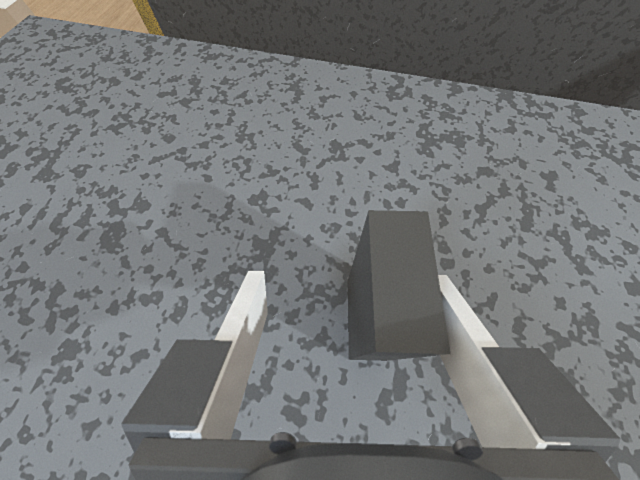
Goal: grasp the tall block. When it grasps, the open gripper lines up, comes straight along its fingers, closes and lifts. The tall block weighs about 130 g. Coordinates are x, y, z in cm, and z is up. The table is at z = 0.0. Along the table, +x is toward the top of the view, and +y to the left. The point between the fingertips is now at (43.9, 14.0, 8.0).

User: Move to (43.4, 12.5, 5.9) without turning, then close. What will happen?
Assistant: It's held firmly, and lifts cleanly.

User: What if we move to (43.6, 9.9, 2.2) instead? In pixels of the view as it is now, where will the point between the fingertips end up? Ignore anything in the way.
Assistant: (402, 320)

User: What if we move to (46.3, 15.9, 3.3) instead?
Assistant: (308, 275)
